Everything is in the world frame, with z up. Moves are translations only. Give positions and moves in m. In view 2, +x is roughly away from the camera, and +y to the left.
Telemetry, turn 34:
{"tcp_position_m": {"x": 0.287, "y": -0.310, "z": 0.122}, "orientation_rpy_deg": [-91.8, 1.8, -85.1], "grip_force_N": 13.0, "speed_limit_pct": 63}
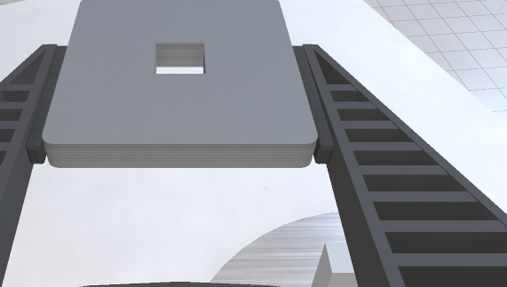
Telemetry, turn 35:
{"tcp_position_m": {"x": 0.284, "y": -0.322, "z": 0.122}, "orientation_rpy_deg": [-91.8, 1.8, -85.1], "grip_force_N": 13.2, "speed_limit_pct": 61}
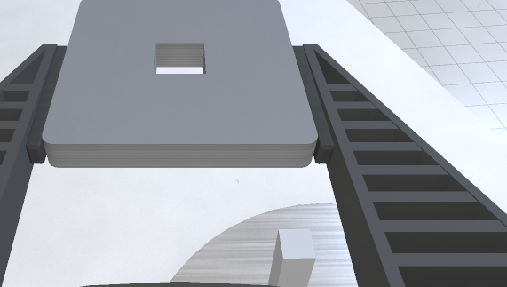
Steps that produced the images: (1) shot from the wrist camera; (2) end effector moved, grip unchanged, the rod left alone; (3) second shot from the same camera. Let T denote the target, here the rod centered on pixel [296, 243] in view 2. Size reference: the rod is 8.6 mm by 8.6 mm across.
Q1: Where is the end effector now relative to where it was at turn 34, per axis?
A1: {"x": -0.003, "y": -0.012, "z": 0.000}
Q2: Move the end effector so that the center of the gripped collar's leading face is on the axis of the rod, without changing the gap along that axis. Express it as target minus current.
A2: {"x": 0.003, "y": -0.029, "z": 0.000}
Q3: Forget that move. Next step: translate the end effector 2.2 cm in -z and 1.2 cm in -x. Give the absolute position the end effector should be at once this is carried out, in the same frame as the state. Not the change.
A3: {"x": 0.272, "y": -0.322, "z": 0.100}
